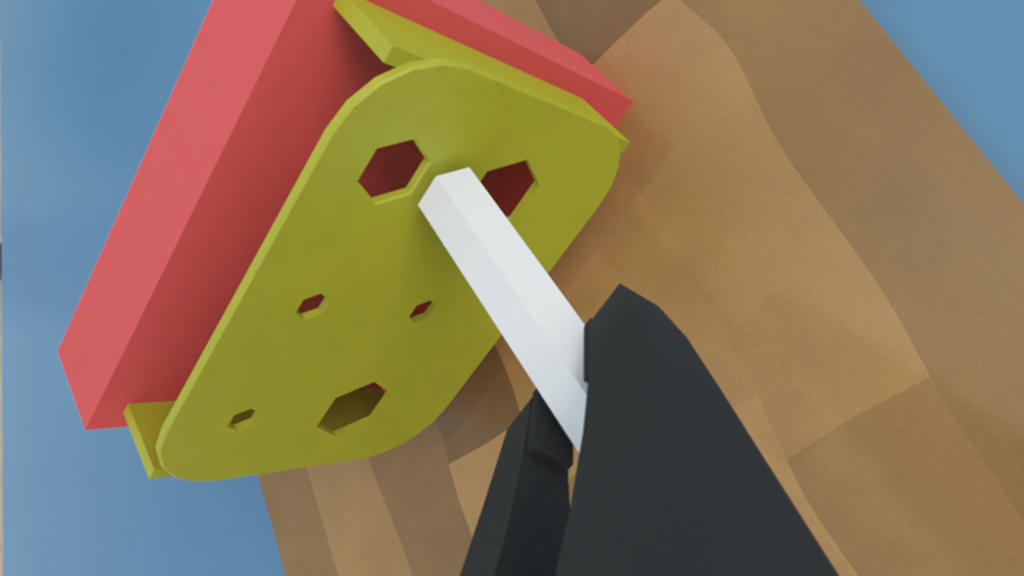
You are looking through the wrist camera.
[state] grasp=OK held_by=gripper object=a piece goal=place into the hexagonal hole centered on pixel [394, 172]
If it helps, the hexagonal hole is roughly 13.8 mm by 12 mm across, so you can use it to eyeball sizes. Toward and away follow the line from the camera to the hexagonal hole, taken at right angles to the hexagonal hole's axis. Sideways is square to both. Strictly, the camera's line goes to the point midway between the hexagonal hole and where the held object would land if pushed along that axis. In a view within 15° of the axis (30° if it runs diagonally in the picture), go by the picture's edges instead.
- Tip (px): (451, 195)
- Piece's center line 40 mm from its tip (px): (560, 354)
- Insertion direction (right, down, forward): [-0.55, -0.67, 0.49]
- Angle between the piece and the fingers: 42°
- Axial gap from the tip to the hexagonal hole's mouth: 2 mm
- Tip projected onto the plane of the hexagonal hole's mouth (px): (446, 190)

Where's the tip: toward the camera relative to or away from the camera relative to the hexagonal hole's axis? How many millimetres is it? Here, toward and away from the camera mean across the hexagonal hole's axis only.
Away, 13 mm

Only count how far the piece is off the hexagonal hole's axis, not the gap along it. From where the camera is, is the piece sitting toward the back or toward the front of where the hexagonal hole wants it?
back

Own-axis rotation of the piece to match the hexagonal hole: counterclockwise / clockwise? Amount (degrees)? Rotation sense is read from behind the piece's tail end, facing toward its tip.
Clockwise, 3°

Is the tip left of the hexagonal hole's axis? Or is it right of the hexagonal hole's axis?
Right

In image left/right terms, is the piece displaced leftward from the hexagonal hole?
No

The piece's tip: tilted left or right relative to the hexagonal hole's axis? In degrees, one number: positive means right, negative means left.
4

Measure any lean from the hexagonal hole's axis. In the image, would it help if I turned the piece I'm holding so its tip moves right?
No

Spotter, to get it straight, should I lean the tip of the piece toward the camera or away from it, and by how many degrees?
Toward the camera, 2°

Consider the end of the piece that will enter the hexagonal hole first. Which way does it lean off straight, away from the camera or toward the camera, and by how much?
Away from the camera, 2°
